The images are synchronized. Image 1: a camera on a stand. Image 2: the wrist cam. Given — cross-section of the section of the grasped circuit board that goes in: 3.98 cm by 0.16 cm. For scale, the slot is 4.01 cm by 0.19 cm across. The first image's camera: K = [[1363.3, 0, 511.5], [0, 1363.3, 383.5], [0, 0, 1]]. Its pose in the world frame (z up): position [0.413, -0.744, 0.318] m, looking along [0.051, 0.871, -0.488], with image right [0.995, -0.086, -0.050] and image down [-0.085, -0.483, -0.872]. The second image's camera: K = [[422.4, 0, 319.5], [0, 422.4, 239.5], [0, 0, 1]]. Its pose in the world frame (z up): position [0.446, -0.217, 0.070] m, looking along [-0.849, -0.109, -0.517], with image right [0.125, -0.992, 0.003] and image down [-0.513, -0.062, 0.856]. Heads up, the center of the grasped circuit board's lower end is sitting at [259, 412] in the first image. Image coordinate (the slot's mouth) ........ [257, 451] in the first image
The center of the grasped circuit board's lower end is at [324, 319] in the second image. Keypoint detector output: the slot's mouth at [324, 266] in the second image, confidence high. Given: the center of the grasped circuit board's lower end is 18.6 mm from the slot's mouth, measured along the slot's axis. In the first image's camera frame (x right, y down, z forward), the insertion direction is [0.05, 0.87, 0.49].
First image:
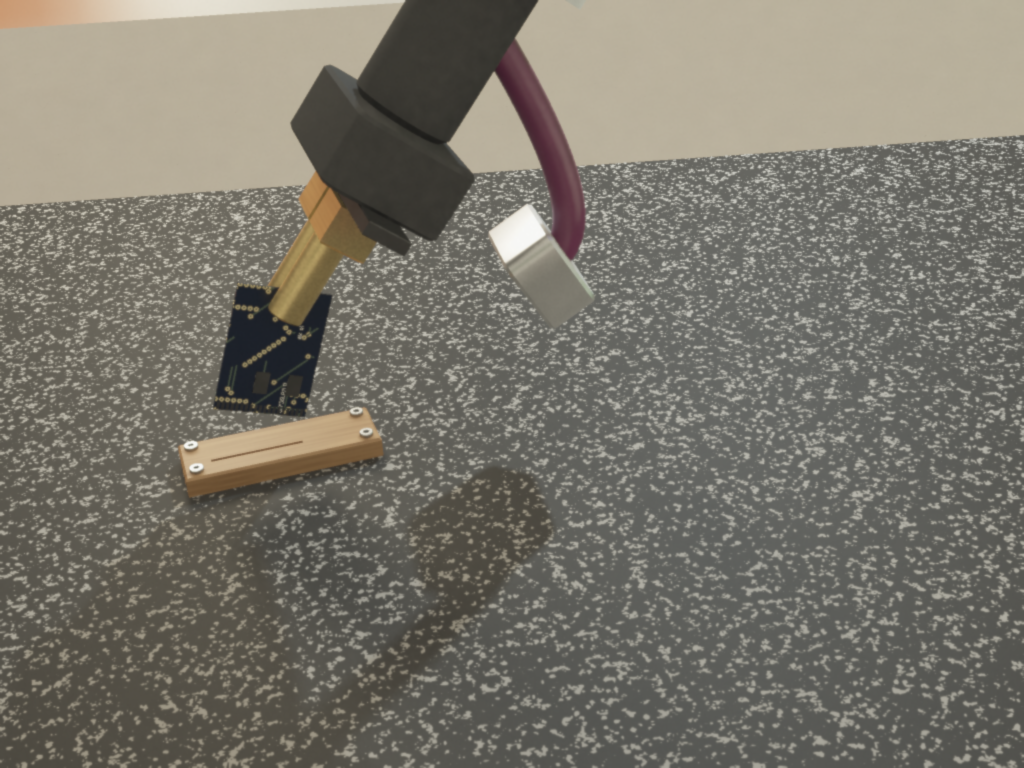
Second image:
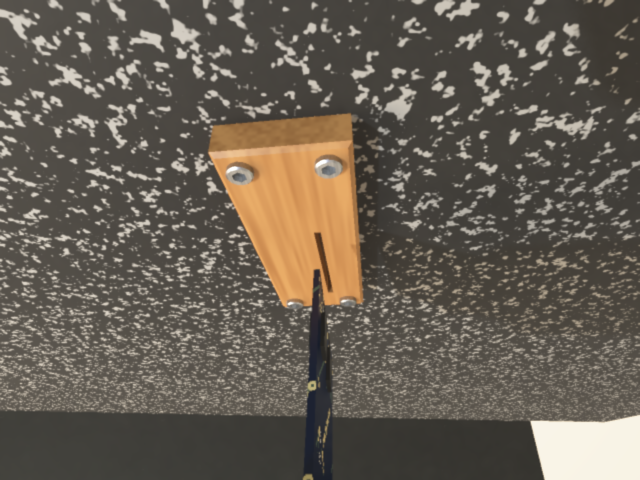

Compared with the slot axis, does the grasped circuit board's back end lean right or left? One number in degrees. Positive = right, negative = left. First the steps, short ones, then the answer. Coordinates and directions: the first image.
Leading end at [259, 412]
30 mm back along its center line: [272, 350]
If it were straight, that would be at [249, 350]
The difference has a component of 23.2 px right
At about 2.43 px/mm, that's 23.2 / 2.43 = 9.5 mm
Its back end leans asin(9.5 / 30) = 18° that way, so its leading end points left
Answer: 18
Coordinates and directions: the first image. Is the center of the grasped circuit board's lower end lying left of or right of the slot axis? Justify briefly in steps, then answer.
Leading end at [259, 412], slot at [257, 451]
Gap along the axis ≈ 18.6 mm
Pushed straight in, it lands at [265, 449]
Its miss has a component of 8.1 px right
Scale that way ≈ 2.34 px/mm
Offset = 8.1 / 2.34 = 3.5 mm
Answer: Right
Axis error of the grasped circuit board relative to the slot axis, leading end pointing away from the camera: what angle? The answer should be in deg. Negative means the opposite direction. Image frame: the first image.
-1
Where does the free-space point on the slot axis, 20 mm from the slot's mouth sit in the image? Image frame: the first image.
[250, 411]
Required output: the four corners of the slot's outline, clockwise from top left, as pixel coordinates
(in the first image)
[210, 459], [302, 440], [303, 442], [211, 462]
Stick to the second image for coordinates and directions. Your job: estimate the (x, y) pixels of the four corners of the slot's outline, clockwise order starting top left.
[313, 232], [320, 232], [333, 292], [328, 292]
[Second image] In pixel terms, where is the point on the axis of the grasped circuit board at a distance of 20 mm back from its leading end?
[322, 383]
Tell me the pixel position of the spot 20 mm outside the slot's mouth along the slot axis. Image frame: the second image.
[325, 328]
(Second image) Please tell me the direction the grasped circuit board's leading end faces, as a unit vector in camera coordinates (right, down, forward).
[0.02, -0.65, 0.76]
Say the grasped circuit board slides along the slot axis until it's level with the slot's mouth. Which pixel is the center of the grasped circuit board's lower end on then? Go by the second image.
[323, 261]
